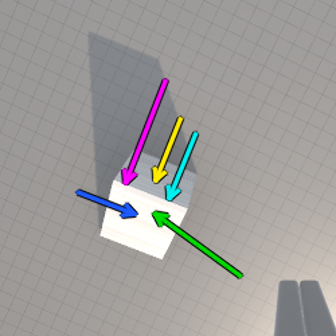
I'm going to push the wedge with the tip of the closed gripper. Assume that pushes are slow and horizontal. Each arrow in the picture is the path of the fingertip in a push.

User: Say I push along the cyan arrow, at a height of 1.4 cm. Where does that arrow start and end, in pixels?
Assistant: From (195, 133) to (169, 198)

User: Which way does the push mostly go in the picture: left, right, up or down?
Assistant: down

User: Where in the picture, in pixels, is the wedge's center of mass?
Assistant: (148, 203)

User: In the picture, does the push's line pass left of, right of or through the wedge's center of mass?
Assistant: Right of it

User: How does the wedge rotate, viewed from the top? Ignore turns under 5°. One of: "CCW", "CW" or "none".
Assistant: CW
